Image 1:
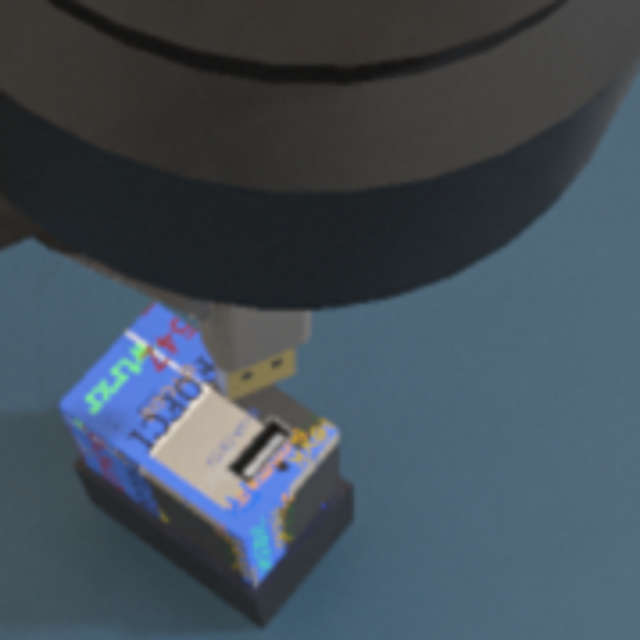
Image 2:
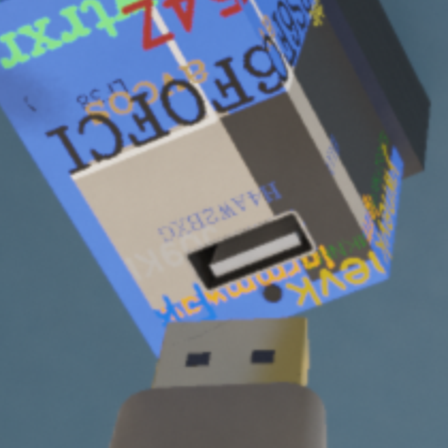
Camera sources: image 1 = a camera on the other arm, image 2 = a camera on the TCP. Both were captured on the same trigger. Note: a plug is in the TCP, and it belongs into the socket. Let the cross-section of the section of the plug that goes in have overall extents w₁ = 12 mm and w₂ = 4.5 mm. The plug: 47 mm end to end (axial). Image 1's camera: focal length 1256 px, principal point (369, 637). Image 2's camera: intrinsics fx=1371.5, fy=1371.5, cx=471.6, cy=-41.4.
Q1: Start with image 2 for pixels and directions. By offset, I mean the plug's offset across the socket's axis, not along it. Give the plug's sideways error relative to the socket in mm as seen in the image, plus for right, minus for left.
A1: +1.3 mm

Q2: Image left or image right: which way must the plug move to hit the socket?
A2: Image left

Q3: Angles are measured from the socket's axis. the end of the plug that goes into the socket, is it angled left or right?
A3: left

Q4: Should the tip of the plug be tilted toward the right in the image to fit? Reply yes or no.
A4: yes

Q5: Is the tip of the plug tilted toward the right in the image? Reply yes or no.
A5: no

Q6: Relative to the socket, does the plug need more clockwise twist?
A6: No.

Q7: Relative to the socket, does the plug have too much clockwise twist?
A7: Yes.

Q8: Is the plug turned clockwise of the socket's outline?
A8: Yes.

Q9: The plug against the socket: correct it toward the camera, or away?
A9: away

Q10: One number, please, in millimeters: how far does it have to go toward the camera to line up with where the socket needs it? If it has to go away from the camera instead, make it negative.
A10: -3.6 mm

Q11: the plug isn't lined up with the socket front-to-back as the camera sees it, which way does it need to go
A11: back, away from the camera
